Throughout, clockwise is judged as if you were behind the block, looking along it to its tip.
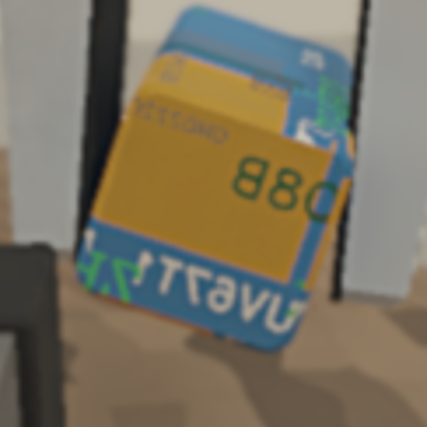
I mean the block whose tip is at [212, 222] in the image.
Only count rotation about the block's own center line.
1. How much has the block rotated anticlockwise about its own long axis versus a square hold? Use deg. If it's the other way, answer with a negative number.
+13.6
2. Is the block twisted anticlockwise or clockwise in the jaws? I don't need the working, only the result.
anticlockwise
